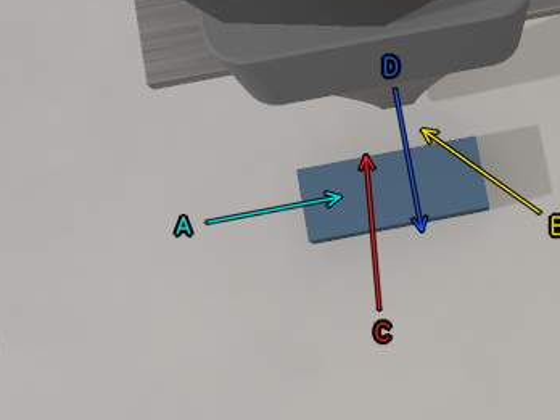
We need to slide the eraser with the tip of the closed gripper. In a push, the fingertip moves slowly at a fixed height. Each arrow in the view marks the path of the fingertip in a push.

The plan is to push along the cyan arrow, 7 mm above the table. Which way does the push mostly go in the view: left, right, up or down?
right

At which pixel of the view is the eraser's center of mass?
[393, 190]

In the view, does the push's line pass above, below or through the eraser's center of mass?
Through it

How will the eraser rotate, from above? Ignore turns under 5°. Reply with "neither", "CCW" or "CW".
neither
